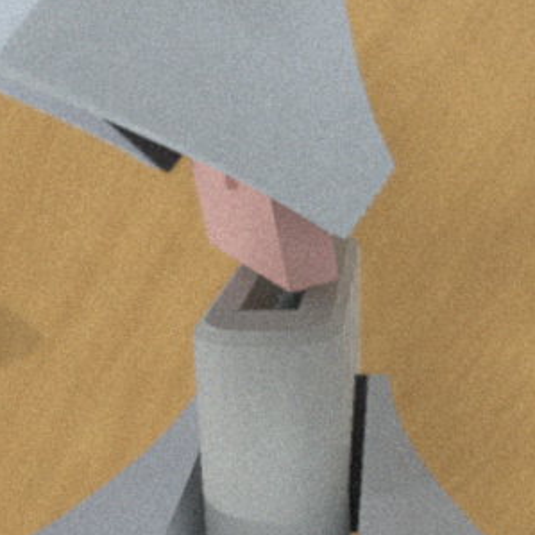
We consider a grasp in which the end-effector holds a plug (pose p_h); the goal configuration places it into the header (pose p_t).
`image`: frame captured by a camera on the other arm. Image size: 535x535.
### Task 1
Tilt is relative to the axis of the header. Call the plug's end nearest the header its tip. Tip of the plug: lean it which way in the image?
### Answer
Left
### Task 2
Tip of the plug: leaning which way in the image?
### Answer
Right
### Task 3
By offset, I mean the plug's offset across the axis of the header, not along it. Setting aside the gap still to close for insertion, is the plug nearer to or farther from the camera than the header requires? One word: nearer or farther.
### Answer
farther
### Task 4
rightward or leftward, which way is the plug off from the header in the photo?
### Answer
leftward
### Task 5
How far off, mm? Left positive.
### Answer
3 mm
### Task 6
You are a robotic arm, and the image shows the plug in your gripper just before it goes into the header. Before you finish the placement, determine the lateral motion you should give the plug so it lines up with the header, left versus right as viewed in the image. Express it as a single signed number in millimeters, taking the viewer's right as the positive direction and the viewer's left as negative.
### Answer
+3 mm
